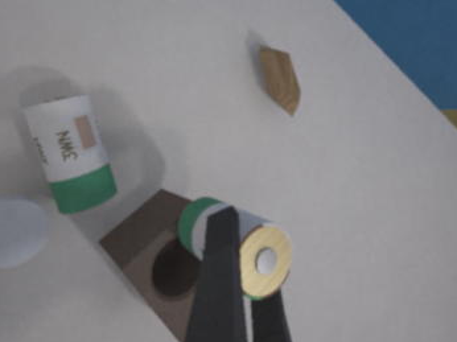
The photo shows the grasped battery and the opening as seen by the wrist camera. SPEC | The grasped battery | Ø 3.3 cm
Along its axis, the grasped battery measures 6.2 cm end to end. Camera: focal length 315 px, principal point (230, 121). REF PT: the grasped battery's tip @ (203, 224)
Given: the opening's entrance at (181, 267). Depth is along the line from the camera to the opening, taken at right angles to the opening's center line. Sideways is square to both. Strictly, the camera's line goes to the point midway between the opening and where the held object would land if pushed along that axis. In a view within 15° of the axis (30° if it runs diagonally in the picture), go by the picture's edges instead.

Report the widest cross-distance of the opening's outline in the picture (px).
65 px

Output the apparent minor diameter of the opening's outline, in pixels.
48 px

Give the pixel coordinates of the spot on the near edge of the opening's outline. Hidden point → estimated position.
(159, 255)

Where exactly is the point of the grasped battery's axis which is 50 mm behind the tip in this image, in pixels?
(251, 252)

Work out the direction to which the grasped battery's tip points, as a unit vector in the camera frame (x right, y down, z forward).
[-0.52, 0.01, 0.86]

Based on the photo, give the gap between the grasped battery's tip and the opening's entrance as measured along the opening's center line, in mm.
4.4 mm

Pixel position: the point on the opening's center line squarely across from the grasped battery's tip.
(184, 270)

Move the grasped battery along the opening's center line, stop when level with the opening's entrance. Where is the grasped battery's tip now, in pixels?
(199, 222)

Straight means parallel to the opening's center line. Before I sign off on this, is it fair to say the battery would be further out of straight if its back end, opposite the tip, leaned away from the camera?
No

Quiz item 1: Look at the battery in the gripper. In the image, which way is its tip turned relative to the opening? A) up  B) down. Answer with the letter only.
A
